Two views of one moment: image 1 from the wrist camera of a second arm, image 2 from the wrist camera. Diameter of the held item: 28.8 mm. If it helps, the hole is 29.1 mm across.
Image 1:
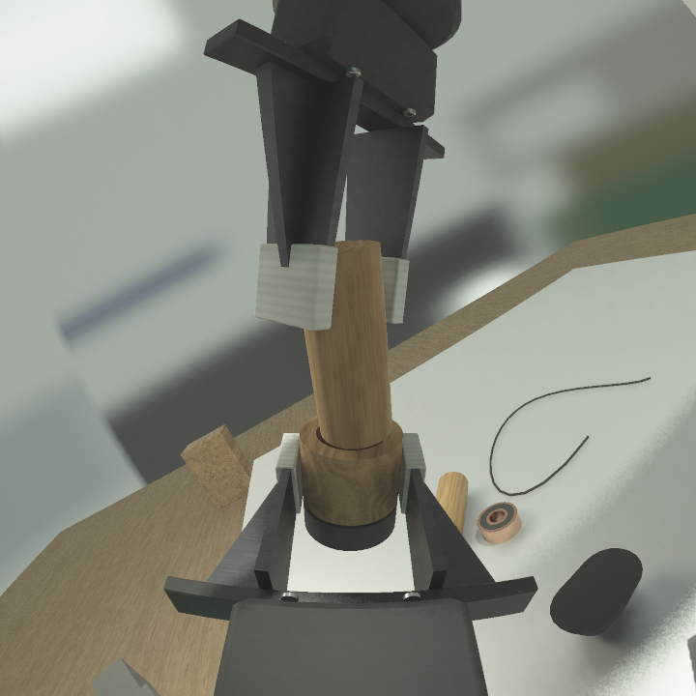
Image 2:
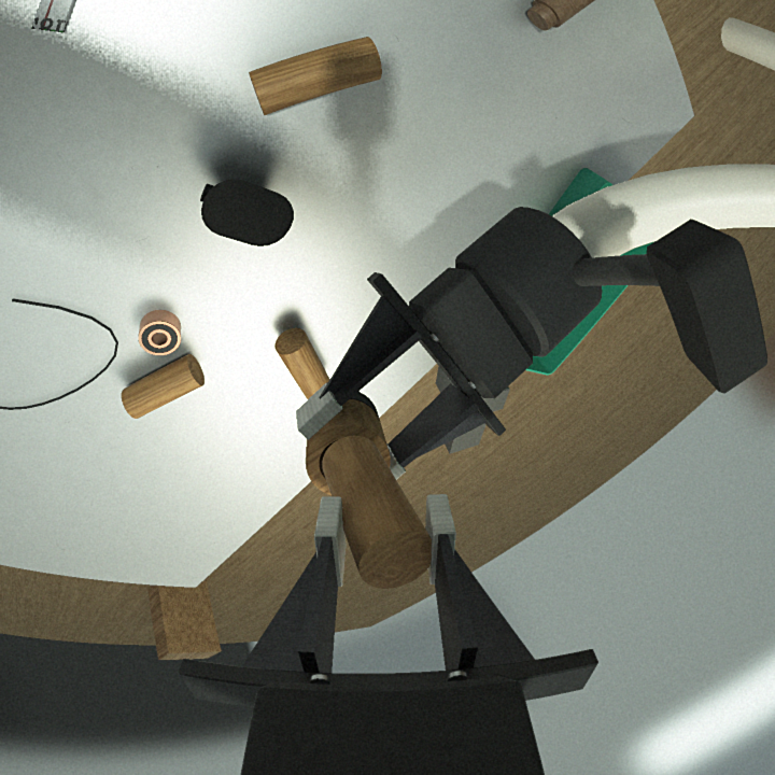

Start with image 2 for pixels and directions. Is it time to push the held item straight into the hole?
No. Swing the held item's back end 9° left, pivoting on its tip. Shift the held item 0.17 cm left and 0.35 cm away from the camera. Then push it straight in.
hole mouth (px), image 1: (351, 431)
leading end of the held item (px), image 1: (356, 426)
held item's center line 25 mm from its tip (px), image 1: (350, 371)
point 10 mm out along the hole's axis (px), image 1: (351, 410)
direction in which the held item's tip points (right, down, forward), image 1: [0.10, 0.91, 0.40]
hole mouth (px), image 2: (348, 463)
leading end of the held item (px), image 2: (351, 461)
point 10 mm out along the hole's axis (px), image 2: (349, 474)
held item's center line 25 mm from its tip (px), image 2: (364, 490)
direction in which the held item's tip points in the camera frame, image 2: [-0.31, -0.36, 0.88]
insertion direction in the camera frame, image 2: [-0.15, -0.37, 0.92]
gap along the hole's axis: 0.44 cm
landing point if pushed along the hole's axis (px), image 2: (350, 457)
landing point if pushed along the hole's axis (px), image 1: (356, 436)
